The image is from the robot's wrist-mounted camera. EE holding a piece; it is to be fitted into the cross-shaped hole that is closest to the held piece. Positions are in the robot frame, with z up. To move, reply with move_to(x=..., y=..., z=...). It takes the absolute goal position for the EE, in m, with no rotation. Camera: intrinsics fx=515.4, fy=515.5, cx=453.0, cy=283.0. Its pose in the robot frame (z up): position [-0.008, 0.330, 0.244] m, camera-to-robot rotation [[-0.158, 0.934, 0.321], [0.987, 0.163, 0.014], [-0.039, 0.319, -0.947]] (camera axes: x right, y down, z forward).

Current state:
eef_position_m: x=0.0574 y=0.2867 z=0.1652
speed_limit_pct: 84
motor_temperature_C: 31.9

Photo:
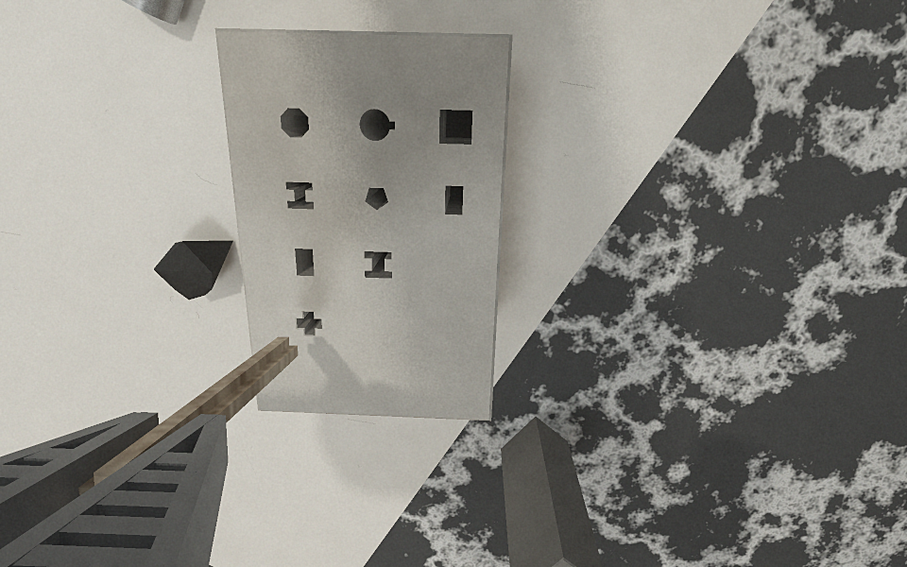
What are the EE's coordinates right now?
x=0.0574 y=0.2867 z=0.1652
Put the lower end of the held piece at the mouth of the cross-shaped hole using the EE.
move_to(x=0.0577, y=0.2877, z=0.1451)
